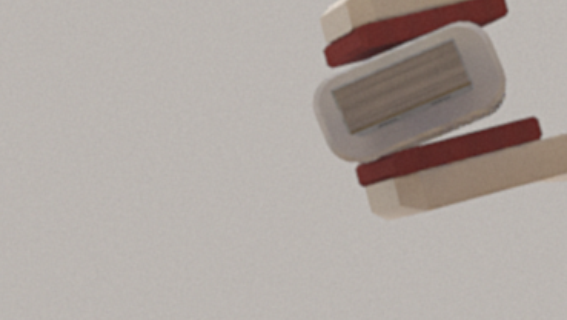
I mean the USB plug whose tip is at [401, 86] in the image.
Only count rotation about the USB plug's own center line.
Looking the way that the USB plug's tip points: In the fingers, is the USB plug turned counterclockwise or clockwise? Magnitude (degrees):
clockwise, 8°
